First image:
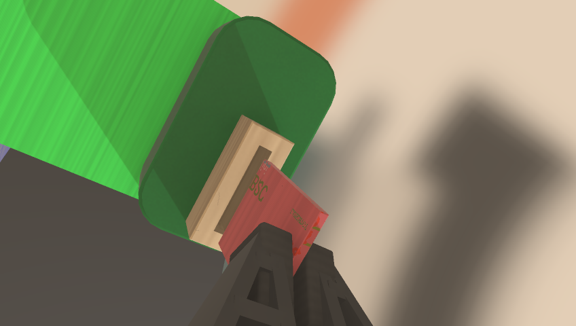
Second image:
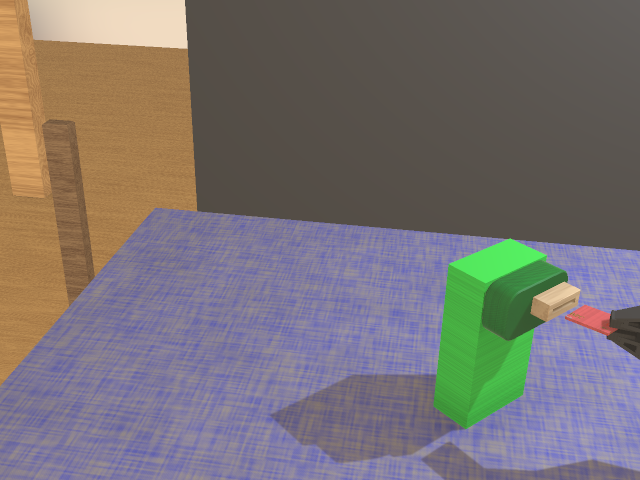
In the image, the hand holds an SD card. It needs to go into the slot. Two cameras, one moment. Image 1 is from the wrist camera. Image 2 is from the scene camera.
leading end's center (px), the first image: (244, 202)
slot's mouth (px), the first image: (242, 191)
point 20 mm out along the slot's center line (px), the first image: (261, 217)
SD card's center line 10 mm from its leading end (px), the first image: (256, 219)
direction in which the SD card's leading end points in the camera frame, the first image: [-0.36, -0.30, 0.88]
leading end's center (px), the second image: (574, 311)
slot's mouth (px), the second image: (564, 305)
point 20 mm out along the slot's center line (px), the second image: (589, 318)
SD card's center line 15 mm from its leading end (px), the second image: (594, 319)
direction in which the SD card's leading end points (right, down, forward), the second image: [-0.65, -0.27, 0.71]
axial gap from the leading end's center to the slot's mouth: 8 mm
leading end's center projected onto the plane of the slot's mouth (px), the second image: (564, 306)
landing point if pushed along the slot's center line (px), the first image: (238, 192)

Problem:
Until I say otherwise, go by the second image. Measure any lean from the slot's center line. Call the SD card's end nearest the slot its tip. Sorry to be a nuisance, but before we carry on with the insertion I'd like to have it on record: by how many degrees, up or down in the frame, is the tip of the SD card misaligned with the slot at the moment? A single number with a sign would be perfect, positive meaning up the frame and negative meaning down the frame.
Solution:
-5°

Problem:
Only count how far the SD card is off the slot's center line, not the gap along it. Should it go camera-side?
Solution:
Yes.

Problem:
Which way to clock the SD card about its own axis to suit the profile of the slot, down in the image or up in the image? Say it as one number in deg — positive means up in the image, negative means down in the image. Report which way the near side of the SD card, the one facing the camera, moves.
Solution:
0
